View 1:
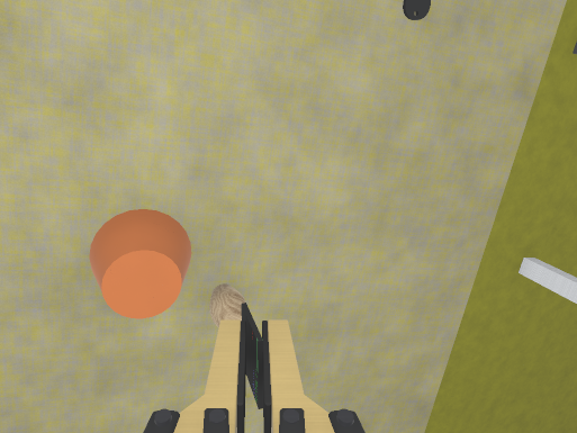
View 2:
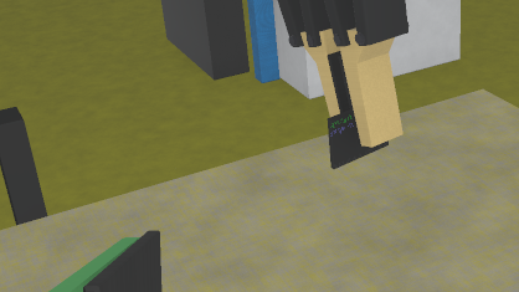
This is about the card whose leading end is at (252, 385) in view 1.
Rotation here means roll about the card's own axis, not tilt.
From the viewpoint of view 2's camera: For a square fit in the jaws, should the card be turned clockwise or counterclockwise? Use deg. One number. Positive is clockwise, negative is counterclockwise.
-16

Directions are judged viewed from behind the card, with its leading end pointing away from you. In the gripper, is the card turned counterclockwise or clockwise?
Counterclockwise

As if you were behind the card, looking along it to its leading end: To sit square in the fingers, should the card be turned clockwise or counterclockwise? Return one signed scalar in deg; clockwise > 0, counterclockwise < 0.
16
